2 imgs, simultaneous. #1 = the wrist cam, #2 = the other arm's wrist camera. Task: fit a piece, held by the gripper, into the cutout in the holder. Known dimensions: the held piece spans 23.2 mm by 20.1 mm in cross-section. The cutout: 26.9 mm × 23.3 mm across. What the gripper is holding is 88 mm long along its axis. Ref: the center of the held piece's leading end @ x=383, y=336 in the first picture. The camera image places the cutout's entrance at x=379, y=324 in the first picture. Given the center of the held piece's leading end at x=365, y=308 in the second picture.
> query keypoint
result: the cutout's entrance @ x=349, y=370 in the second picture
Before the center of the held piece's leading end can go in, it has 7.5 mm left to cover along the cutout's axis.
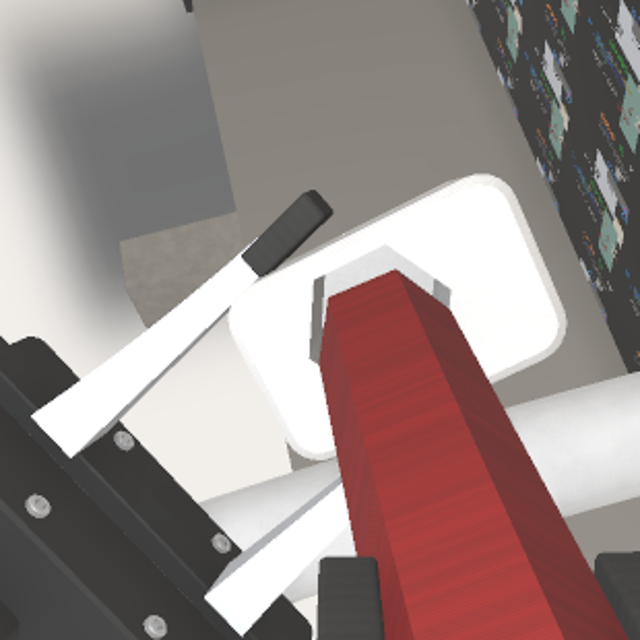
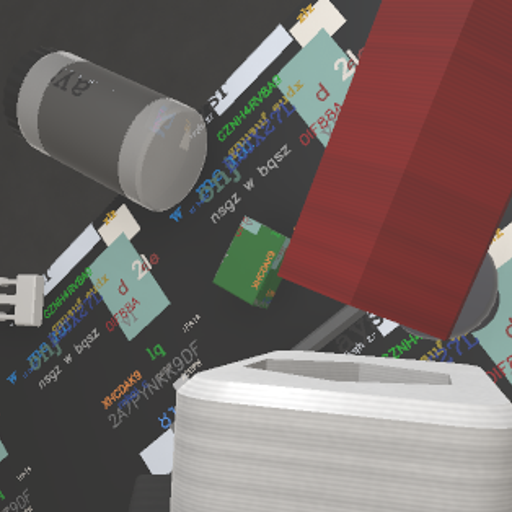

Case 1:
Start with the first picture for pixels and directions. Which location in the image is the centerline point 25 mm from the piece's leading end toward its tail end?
x=409, y=408
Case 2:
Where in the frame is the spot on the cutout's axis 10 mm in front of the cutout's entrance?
x=379, y=332
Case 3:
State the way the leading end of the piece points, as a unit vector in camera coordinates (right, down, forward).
[-0.11, -0.52, 0.85]
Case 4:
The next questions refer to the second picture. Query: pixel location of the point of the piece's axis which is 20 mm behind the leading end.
x=434, y=141
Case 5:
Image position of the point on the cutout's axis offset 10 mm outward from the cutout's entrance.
x=356, y=286
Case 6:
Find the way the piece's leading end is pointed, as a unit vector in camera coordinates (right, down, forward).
[-0.35, 0.91, 0.21]
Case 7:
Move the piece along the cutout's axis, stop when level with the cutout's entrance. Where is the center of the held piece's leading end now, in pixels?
x=360, y=371
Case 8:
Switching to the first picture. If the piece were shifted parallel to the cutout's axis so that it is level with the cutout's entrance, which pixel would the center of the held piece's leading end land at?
x=383, y=330
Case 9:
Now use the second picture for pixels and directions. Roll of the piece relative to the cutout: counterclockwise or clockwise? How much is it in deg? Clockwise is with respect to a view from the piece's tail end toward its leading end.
3.7 degrees clockwise
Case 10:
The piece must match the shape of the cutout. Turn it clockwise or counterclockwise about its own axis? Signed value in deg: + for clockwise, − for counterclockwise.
-3.7
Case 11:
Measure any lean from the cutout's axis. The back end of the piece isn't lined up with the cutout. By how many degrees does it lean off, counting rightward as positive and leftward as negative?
+17.3°
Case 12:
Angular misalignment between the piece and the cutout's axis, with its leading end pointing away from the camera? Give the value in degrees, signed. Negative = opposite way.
1.4
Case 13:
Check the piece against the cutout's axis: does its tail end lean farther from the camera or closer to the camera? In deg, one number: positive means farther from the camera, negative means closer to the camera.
-1.4
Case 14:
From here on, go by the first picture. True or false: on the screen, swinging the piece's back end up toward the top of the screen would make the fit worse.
False
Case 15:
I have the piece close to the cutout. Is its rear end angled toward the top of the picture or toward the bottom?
Bottom
